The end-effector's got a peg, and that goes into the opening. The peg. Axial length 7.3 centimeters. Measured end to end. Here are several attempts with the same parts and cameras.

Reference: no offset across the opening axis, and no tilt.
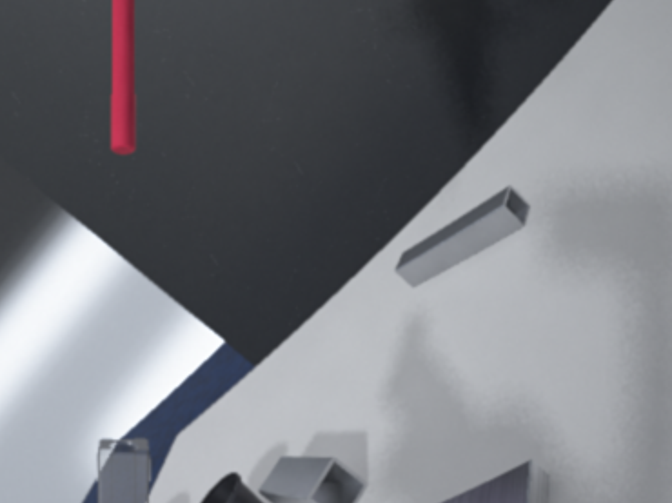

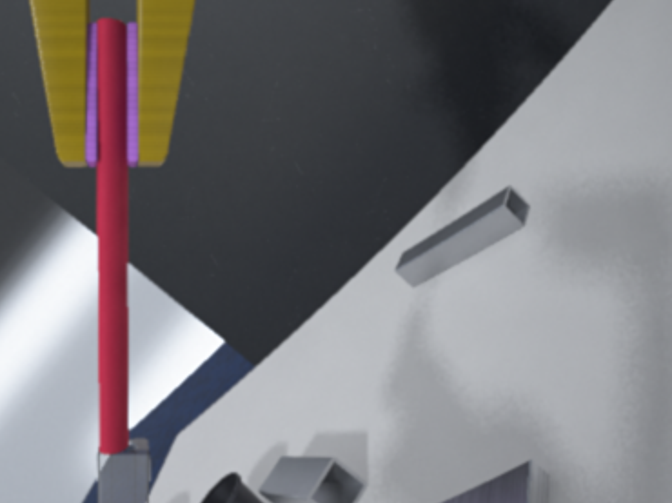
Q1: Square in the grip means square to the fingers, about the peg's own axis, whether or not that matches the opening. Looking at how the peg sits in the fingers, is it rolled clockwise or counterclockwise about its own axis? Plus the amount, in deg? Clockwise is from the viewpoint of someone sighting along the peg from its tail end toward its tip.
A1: clockwise, 31°

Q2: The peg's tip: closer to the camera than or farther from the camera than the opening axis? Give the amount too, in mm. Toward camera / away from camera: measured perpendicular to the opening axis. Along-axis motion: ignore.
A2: closer, 3.2 mm

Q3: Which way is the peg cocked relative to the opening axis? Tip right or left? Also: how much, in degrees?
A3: 0°
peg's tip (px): [114, 448]
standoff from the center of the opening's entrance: 0.4 mm

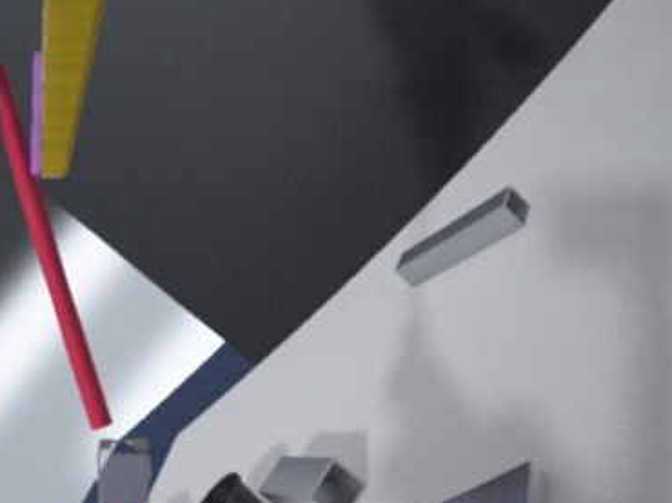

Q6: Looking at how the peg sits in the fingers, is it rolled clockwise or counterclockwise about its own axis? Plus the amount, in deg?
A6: clockwise, 1°

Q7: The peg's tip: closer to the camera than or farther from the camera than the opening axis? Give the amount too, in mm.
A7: farther, 1.5 mm

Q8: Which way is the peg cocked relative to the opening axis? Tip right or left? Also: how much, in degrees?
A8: right, 18°
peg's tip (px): [102, 427]
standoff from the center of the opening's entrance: 3.3 mm

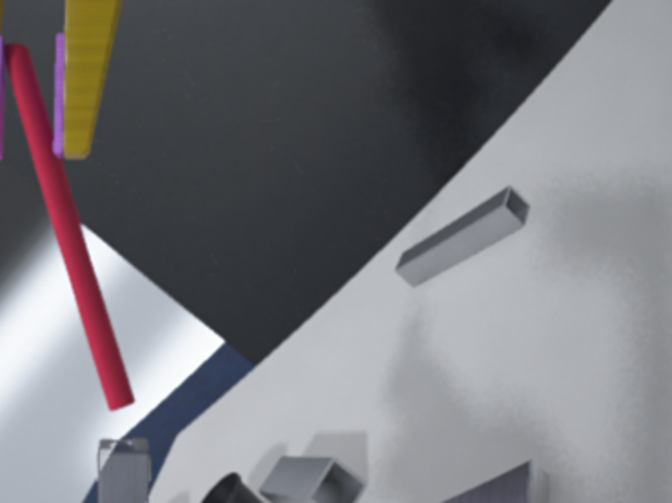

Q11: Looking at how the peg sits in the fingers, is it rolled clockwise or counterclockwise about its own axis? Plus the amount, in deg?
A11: clockwise, 30°

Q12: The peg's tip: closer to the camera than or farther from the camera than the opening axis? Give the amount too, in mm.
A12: farther, 2.9 mm

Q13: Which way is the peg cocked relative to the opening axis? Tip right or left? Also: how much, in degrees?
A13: right, 17°
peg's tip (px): [123, 407]
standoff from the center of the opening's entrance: 6.7 mm

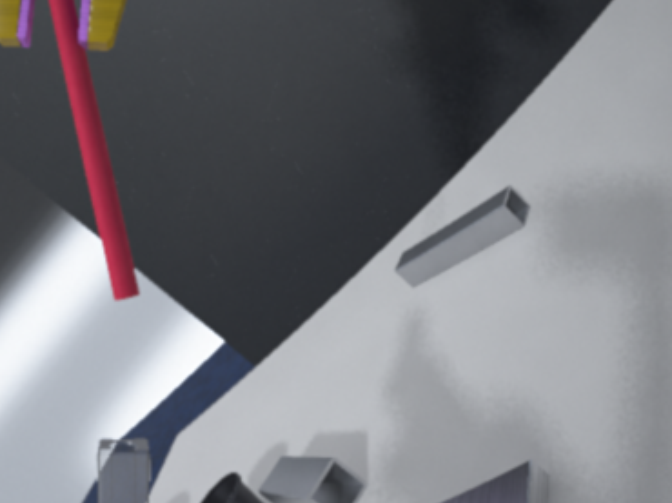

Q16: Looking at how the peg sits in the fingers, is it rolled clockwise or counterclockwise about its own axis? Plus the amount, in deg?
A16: clockwise, 26°

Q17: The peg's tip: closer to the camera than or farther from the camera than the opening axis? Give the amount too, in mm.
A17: farther, 4.5 mm

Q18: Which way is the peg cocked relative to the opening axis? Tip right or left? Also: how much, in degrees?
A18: right, 13°
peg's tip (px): [127, 298]
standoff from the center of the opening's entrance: 26.4 mm

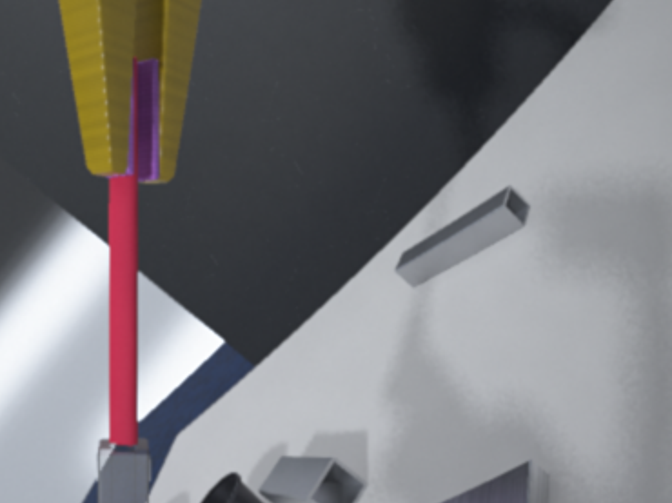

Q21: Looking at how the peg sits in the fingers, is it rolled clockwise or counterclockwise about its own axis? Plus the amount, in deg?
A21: clockwise, 14°

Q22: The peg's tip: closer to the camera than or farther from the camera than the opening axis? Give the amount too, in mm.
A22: 0.0 mm

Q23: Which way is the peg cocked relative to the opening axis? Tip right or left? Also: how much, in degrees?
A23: 0°
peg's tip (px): [123, 443]
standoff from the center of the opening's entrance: 0.6 mm
